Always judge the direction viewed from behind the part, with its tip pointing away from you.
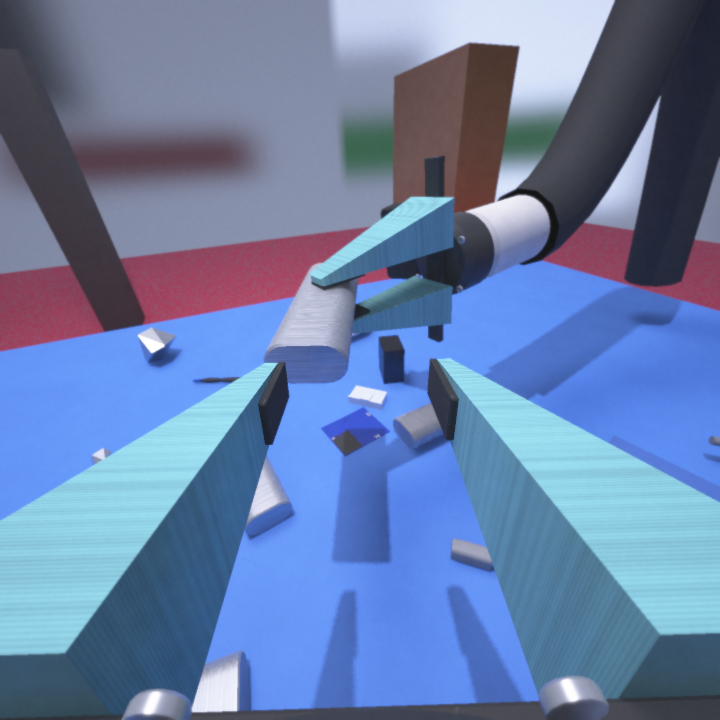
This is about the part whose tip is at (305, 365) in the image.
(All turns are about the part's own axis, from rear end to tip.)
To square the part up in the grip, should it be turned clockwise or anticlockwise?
clockwise
